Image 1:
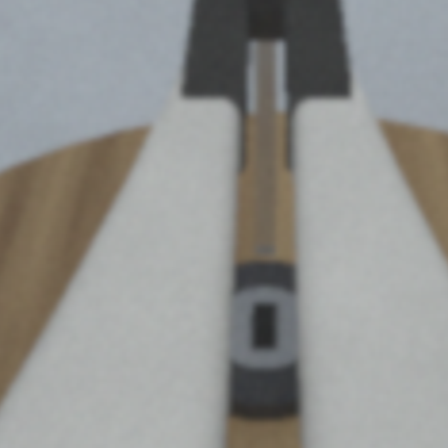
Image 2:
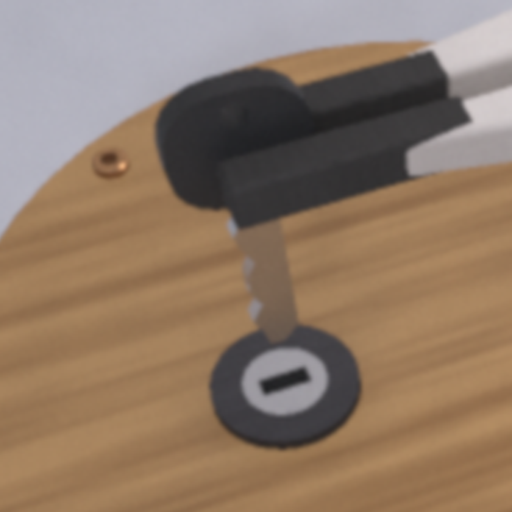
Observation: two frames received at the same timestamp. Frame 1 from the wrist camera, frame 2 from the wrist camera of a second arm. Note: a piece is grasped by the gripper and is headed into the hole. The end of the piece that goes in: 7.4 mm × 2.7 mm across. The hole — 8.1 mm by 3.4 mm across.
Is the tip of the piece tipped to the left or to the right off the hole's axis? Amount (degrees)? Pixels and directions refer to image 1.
0 degrees
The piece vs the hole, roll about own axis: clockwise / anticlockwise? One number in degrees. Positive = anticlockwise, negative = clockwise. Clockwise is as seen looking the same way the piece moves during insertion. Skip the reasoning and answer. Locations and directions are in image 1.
0
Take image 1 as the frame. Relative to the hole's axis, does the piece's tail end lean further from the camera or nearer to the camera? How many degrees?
0 degrees
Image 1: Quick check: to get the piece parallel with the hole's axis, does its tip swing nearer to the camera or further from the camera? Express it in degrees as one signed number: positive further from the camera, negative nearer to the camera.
0
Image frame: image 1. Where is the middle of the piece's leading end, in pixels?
(265, 247)
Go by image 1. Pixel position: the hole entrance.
(264, 326)
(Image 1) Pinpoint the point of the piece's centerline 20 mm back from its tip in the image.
(266, 105)
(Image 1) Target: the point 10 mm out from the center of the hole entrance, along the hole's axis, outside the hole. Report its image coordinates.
(265, 258)
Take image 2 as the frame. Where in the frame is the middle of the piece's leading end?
(275, 335)
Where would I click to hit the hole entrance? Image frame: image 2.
(284, 381)
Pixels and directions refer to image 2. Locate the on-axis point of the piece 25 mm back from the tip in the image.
(253, 224)
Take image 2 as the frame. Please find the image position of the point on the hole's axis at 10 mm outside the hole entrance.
(277, 341)
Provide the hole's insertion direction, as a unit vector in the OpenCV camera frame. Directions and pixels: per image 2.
[-0.05, 0.56, 0.83]
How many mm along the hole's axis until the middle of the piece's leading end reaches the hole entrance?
11.5 mm
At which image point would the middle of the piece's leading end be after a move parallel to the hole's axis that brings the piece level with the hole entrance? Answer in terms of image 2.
(284, 381)
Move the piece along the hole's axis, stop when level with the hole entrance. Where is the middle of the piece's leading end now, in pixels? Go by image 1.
(264, 326)
